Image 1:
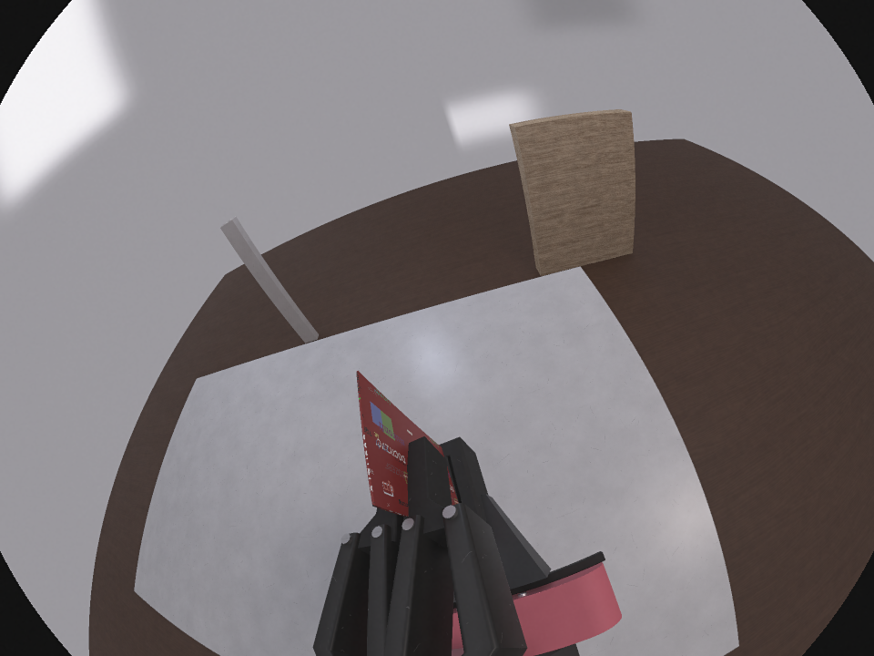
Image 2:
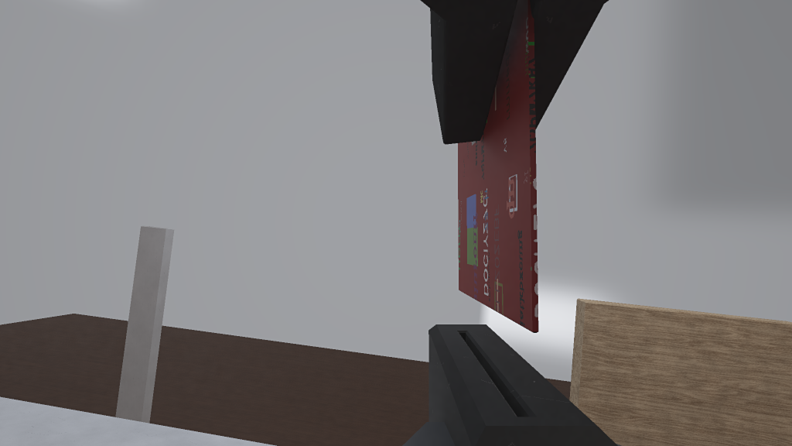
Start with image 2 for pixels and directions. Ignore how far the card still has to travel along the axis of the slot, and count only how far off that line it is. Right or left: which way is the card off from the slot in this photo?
It's off to the right.
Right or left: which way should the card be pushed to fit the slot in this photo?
It should be pushed to the left.
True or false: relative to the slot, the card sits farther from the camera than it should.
True
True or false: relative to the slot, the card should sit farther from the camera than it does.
False
